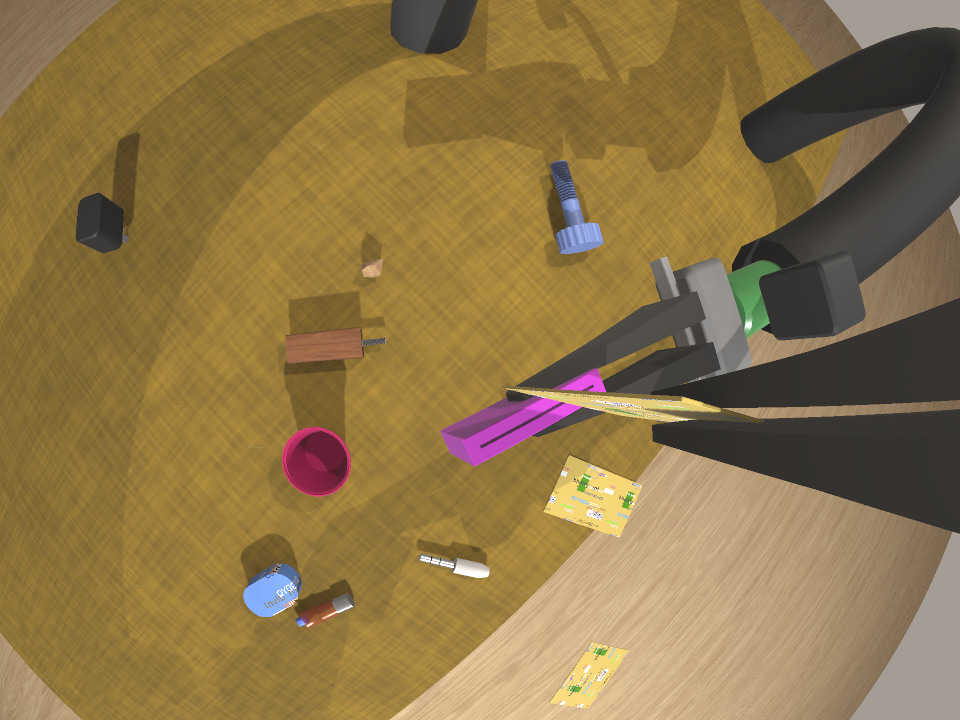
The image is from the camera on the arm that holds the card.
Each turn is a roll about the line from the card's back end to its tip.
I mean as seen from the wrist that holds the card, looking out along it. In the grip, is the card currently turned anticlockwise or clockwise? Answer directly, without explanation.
clockwise
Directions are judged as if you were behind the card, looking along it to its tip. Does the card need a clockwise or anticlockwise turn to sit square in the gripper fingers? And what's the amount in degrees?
15° anticlockwise
